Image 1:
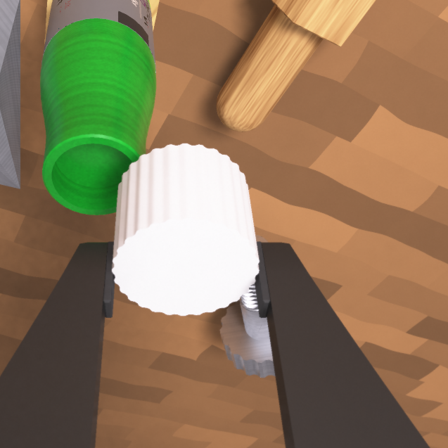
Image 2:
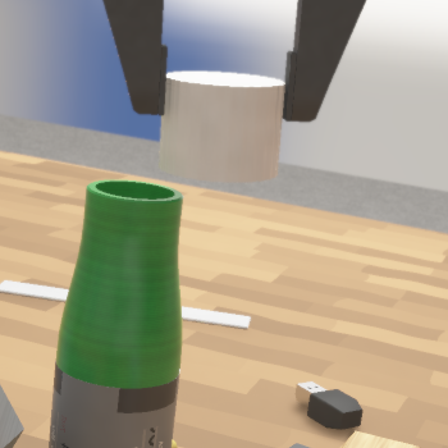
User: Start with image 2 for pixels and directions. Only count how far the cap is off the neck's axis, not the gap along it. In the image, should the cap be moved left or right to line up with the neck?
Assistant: Left
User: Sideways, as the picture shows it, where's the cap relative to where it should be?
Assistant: Too far right
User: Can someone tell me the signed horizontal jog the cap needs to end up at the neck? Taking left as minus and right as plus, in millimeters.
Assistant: -20 mm
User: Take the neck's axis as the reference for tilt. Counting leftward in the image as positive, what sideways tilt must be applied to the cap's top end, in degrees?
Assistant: -3°
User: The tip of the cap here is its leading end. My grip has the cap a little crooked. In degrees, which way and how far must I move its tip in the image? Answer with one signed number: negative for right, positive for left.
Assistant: 3°
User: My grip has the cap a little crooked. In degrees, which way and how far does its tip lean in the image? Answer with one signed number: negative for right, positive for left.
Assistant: -3°
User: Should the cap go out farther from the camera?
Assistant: No
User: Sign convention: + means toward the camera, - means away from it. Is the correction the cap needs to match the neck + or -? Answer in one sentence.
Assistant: The correction is +.
